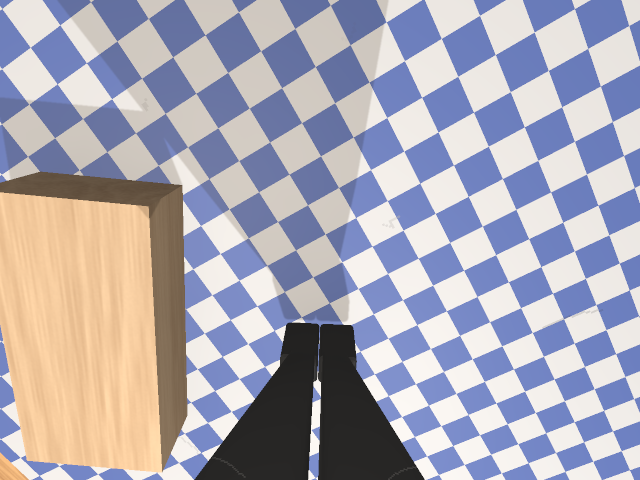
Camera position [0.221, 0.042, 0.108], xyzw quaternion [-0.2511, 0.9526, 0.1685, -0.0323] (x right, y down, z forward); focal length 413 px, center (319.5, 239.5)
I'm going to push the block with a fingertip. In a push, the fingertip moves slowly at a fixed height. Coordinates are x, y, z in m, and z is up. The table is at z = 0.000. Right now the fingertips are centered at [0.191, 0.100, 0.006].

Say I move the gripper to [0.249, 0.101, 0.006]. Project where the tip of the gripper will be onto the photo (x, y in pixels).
[128, 244]

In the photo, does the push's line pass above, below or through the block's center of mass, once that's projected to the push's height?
Above it

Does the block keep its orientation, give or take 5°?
No

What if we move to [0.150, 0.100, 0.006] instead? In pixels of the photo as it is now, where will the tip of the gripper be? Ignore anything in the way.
[440, 395]
